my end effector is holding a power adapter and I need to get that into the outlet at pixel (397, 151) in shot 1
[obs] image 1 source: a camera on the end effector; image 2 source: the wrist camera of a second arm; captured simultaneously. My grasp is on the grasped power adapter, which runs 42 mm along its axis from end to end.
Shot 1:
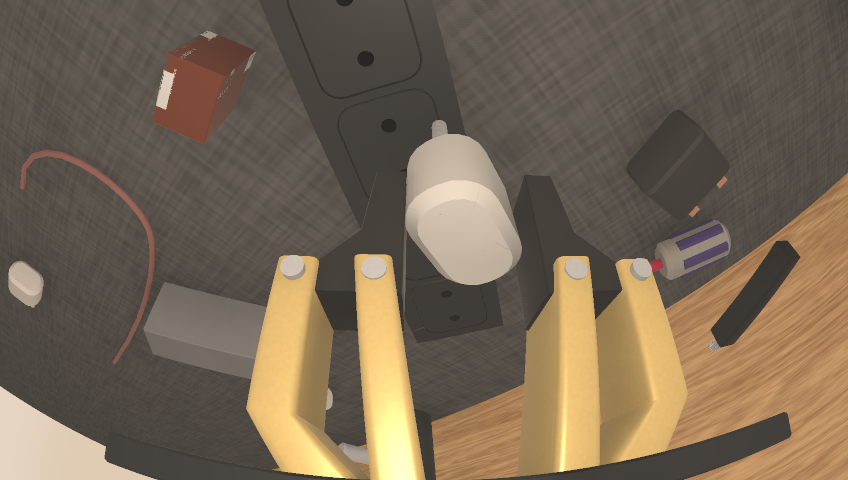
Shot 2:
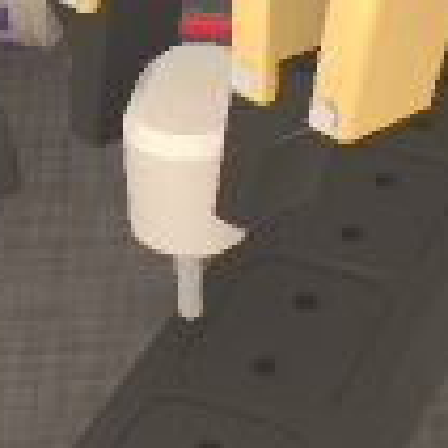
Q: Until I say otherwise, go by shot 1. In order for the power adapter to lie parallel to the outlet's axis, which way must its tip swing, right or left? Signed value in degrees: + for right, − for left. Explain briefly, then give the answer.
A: Tip at (454,150)
30 mm back along its center line: (462,211)
If it were straight, that would be at (469,210)
The difference has a component of 6.8 px left
At about 4.12 px/mm, that's 6.8 / 4.12 = 1.7 mm
Its tail end leans asin(1.7 / 30) = 3° that way, so its tip points right
Answer: -3
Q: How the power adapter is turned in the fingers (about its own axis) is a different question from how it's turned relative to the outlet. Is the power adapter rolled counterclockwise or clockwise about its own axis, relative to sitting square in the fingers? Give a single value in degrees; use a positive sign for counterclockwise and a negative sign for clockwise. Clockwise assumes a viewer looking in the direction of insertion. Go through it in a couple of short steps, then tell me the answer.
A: Across its tip, its midline runs from (448,153) to (460,147)
Square in the fingers, that would run from (447,150) to (461,150)
So it's rolled about 31° counterclockwise
Answer: 31
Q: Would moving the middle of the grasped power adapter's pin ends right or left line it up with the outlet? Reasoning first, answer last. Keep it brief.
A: Tip at (454,150), outlet at (397,151)
Gap along the axis ≈ 7.4 mm
Pushed straight in, it lands at (451,139)
Its miss has a component of 54.8 px right
Scale that way ≈ 3.13 px/mm
Offset = 54.8 / 3.13 = 17.5 mm
Answer: left
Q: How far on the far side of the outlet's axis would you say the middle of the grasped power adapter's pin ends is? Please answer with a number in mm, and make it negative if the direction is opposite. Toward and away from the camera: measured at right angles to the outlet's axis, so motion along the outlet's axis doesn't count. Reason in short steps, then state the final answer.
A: Shot 1: tip at (454,150), outlet at (397,151)
Shot 2: tip at (200,278), outlet at (285,333)
Let g be the gap along the axis, d the offset away from shot 1's camera, and s the offset to the right in shot 1
s ≈ 17.5 mm
In shot 1 it looks -0.2 mm out along the axis: 0.48 g + 0.87 d - 0.13 s = -0.2
In shot 2 it looks 11.1 mm out along the axis: 0.73 g + 0.57 d + 0.38 s = 11.1
Solving: g = 7.4 mm, d = -1.7 mm
Answer: -1.7
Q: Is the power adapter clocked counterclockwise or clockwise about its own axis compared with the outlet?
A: counterclockwise
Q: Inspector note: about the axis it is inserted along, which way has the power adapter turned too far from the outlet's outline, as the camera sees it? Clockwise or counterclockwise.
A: counterclockwise
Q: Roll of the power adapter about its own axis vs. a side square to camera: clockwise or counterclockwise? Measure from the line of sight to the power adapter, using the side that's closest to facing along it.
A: counterclockwise
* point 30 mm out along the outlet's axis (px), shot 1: (398,206)
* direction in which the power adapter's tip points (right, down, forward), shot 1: [-0.01, -0.67, 0.74]
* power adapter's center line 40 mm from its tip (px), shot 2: (193,99)
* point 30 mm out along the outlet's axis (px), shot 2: (280,205)
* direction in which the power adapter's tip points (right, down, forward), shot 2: [-0.01, 0.69, 0.73]
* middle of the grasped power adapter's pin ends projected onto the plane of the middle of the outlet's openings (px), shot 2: (203,307)
